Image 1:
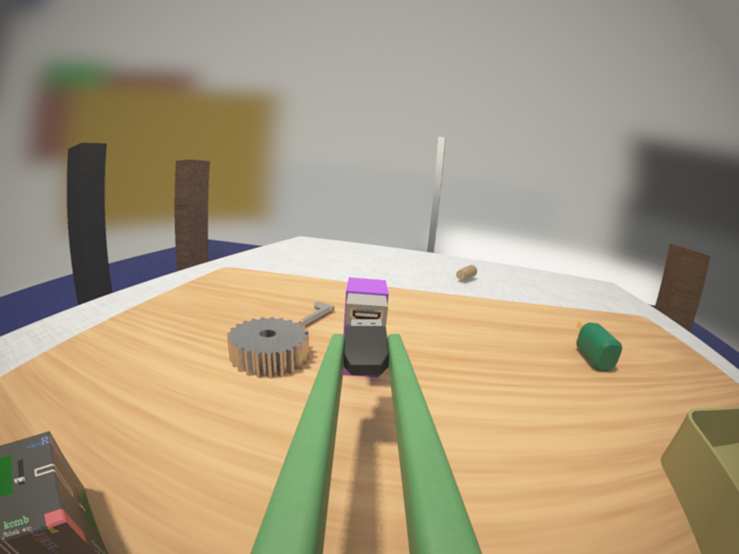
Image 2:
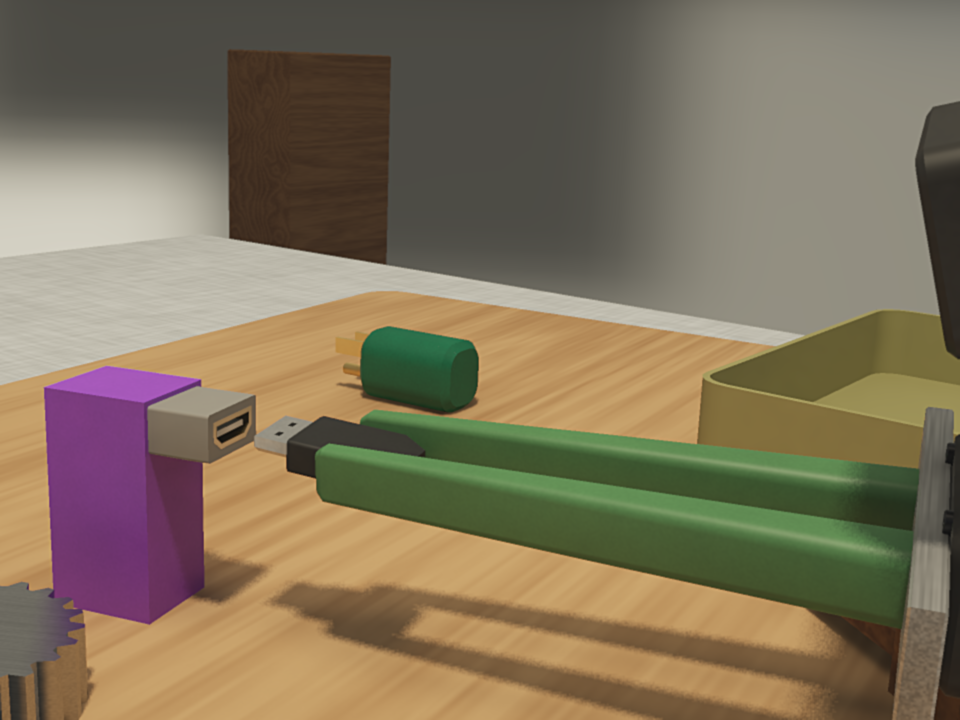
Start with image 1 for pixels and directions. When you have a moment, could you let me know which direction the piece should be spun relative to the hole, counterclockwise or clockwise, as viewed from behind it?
Clockwise

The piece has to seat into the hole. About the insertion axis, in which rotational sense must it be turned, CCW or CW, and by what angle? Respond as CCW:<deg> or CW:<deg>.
CW:5

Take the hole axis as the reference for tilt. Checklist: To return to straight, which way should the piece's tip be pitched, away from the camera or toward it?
The tip should be pitched 5° away from the camera.

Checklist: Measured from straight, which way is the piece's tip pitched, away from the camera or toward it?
The tip is pitched 5° toward the camera.
